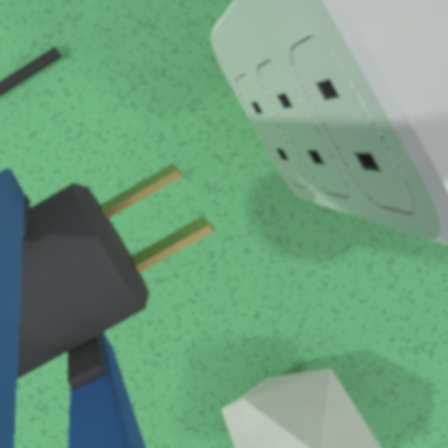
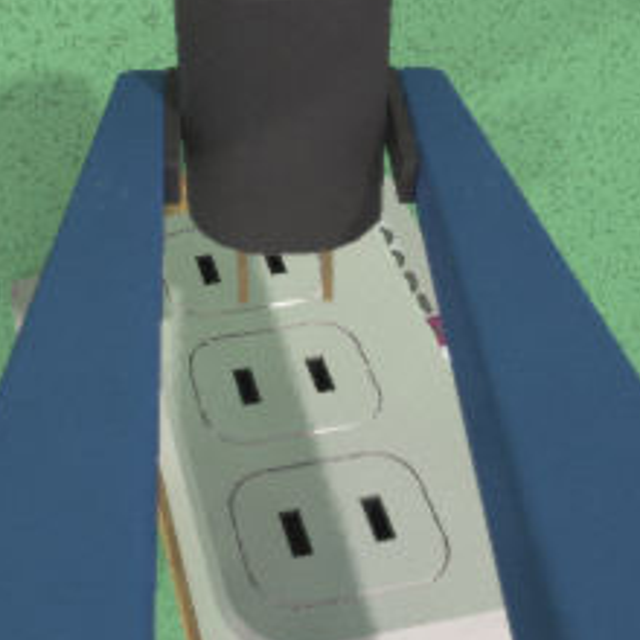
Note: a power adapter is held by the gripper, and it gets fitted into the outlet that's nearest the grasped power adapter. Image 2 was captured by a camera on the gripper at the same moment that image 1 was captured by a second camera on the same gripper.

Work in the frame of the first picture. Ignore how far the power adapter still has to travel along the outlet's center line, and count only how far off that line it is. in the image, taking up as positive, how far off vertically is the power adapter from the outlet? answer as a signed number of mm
-2.3 mm
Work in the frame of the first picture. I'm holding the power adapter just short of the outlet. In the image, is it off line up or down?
down
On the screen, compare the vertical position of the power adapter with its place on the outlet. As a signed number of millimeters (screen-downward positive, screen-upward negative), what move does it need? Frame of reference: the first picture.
-2.3 mm
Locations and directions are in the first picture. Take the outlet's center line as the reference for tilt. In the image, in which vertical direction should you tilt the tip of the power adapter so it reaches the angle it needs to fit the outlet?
Down
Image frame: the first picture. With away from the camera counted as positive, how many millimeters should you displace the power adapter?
3.9 mm
